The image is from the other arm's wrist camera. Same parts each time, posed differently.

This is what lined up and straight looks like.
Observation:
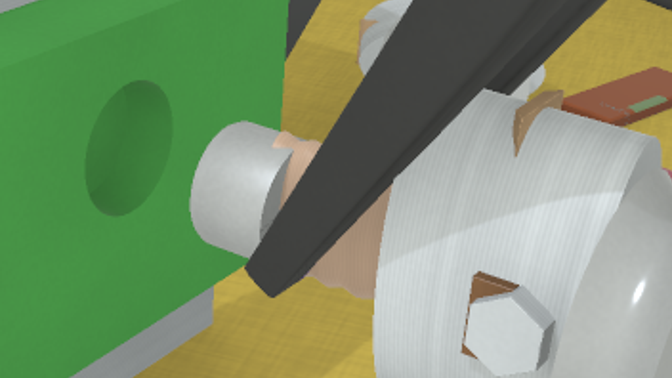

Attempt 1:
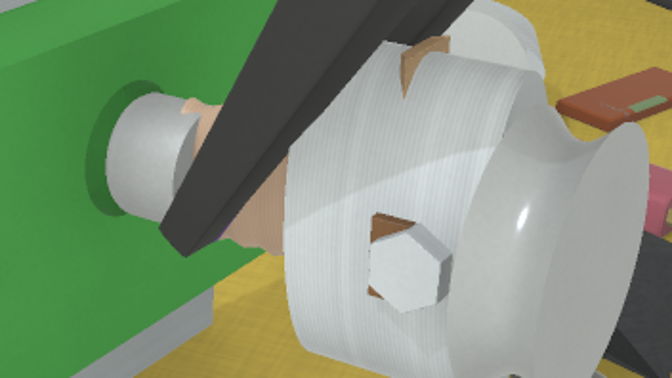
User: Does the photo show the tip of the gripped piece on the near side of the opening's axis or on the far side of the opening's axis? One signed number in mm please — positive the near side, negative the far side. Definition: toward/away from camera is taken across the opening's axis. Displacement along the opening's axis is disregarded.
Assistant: 0
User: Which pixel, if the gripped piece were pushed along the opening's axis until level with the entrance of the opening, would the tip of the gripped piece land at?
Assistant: (130, 149)
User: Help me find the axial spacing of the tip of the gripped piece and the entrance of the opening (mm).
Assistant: 2 mm

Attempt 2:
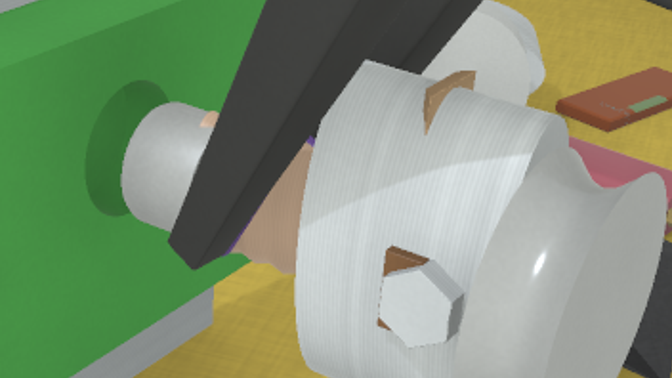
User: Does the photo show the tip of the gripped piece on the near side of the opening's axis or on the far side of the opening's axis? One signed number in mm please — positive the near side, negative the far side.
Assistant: 0
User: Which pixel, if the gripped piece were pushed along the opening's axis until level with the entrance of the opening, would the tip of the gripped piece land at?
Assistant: (130, 151)
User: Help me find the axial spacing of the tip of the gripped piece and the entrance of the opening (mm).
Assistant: 5 mm

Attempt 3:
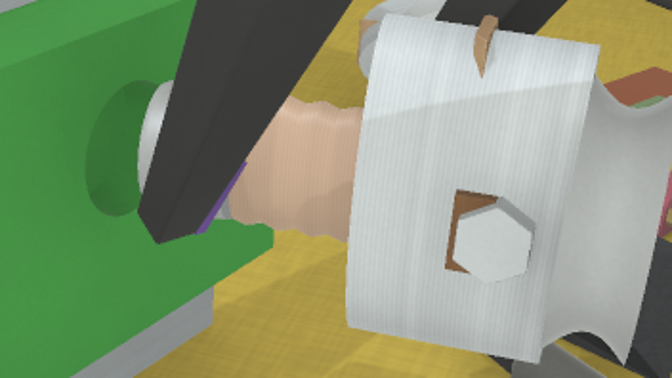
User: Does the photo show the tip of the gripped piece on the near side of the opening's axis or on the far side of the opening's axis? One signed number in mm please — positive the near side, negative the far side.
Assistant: 3
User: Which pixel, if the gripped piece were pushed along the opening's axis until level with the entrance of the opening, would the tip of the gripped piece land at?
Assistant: (124, 131)
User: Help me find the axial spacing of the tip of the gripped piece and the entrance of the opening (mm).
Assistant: 6 mm

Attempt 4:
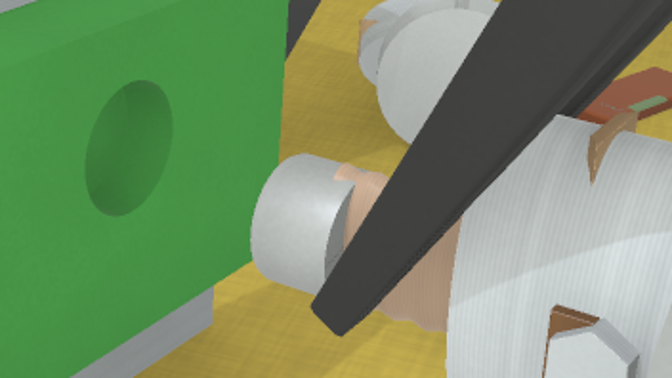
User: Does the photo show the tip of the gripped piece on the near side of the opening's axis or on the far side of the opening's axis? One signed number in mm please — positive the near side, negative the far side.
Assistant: 1
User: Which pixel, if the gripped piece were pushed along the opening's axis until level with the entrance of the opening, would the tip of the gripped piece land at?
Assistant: (122, 159)
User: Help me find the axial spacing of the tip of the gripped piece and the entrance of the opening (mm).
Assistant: 28 mm

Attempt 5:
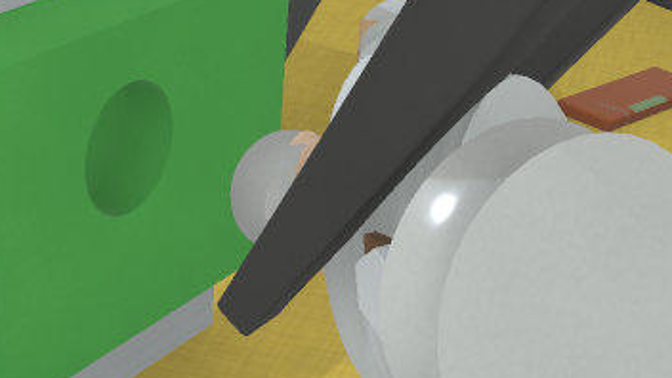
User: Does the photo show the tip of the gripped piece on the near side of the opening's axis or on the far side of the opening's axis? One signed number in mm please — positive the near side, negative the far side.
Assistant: -11
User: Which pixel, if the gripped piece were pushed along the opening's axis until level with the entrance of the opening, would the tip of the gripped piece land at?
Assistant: (173, 152)
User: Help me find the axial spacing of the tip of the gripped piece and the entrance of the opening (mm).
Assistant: 19 mm
